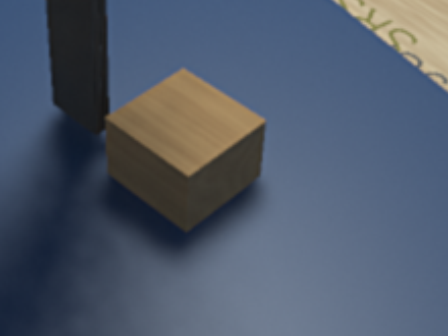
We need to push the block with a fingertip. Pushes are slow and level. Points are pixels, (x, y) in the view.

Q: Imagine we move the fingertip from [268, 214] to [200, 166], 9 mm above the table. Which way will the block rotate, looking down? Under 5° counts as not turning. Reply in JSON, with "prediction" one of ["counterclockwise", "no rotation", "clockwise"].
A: {"prediction": "no rotation"}
